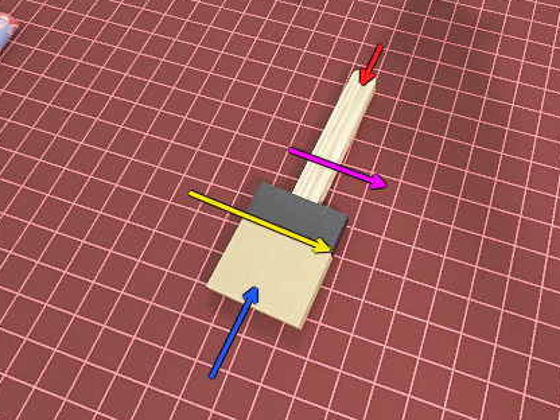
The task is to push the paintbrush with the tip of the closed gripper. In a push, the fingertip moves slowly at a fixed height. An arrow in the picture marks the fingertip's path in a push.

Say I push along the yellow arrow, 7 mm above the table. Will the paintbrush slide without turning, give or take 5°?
No
